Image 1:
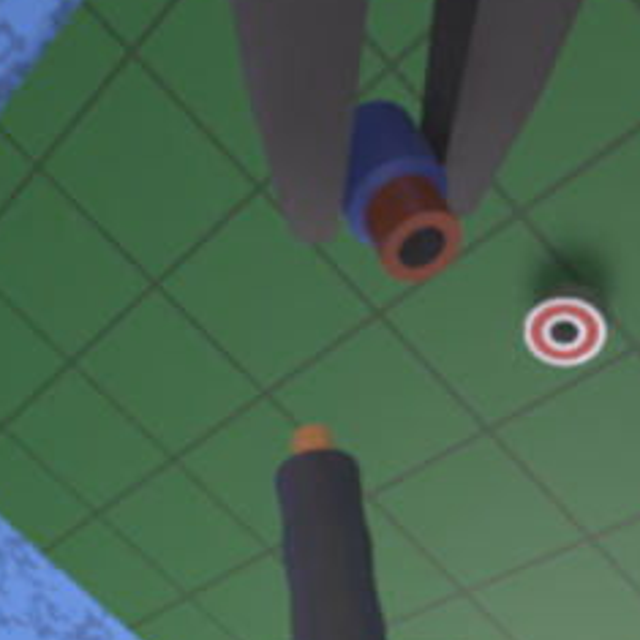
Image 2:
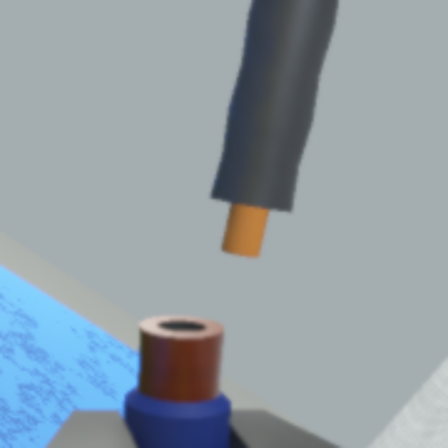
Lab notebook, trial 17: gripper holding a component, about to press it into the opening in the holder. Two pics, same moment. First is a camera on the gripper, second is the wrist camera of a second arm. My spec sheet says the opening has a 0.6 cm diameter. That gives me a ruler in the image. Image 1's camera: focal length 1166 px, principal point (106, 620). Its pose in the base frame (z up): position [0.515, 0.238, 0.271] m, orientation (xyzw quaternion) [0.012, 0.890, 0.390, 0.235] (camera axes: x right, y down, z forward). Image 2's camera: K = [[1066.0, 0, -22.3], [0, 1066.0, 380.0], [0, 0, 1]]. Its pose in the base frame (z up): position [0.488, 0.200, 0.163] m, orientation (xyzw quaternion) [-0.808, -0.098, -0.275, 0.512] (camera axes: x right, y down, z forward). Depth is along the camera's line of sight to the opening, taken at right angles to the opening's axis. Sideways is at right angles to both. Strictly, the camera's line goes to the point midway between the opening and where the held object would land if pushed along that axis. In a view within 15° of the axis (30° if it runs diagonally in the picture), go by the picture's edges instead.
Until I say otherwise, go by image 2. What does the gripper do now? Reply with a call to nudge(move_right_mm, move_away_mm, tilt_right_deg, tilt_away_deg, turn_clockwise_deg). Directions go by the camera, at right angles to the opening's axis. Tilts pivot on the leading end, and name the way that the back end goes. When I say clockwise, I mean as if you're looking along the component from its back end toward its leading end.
nudge(-6.7, -27.9, -8, -5, 0)
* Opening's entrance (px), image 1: (422, 247)
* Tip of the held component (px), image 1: (311, 437)
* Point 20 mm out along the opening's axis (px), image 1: (479, 354)
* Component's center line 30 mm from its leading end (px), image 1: (336, 620)
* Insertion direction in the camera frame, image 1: [-0.16, -0.79, 0.60]
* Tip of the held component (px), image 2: (239, 254)
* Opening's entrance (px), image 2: (181, 326)
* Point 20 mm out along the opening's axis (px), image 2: (192, 156)
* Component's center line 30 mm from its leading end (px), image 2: (287, 34)
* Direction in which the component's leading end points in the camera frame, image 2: [-0.16, 0.96, 0.24]
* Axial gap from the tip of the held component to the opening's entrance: 3.8 mm
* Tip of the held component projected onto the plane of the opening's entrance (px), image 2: (237, 280)
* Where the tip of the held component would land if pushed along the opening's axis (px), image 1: (304, 418)
